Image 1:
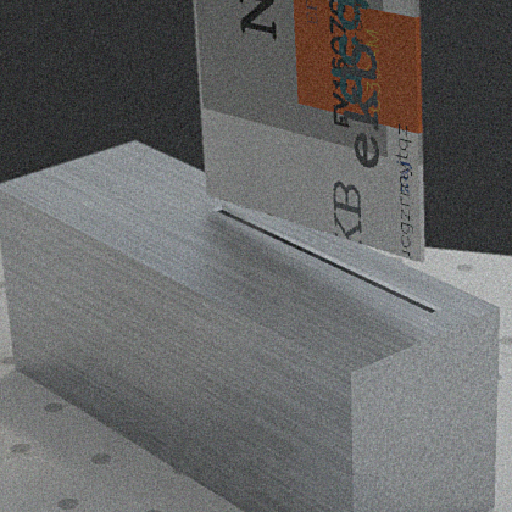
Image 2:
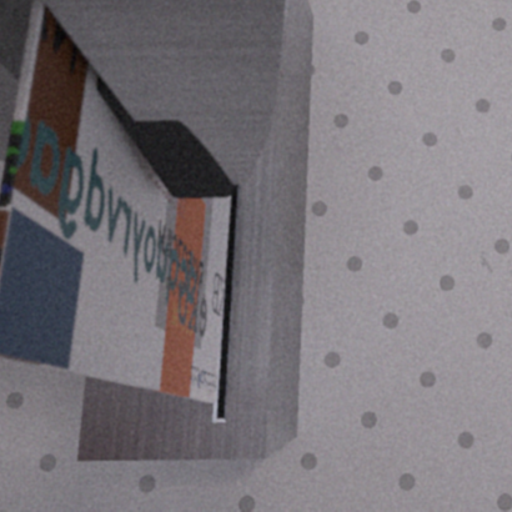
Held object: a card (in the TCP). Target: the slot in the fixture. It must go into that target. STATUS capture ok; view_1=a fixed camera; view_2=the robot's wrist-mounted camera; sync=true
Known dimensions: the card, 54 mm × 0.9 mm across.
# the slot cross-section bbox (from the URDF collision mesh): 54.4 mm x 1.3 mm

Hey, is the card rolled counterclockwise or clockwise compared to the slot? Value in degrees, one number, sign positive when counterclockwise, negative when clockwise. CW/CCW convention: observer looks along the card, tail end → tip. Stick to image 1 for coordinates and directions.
0

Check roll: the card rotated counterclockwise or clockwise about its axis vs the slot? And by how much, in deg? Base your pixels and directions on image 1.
0 degrees

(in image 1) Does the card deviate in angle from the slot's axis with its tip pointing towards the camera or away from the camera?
Towards

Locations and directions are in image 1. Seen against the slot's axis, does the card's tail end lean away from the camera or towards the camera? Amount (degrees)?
Away, 6 degrees

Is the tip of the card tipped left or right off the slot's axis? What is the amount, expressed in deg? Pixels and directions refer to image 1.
Right, 1 degree

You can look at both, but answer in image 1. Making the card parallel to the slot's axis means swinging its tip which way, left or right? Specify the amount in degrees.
Left, 1 degree

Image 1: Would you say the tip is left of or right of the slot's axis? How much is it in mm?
Left, 1.7 mm

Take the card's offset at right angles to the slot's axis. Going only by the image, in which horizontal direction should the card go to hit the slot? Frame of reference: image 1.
Rightward

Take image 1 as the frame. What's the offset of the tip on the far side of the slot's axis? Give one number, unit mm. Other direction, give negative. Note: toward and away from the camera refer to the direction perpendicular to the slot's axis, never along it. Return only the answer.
+2.1

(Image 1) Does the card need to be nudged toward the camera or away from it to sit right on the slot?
Toward it

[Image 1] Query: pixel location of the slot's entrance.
(320, 256)

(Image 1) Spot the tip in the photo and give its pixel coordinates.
(309, 227)

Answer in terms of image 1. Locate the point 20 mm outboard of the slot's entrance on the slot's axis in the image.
(318, 142)

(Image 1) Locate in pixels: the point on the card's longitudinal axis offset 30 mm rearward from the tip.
(301, 46)

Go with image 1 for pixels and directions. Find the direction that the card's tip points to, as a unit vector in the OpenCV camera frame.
[0.03, 0.91, 0.41]

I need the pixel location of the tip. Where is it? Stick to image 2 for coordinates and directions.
(225, 241)

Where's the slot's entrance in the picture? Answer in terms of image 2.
(229, 260)

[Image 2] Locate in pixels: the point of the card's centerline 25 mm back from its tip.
(196, 203)

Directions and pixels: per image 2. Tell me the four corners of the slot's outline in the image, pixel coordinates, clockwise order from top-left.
(234, 119), (241, 119), (223, 413), (216, 413)

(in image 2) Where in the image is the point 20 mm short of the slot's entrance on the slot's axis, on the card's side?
(200, 246)

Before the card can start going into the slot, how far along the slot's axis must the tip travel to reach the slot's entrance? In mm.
4.3 mm

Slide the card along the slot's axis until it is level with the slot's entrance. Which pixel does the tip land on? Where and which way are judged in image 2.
(230, 244)

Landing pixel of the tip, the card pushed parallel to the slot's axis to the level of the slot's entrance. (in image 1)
(310, 251)

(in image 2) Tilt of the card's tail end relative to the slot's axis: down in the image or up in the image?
Up
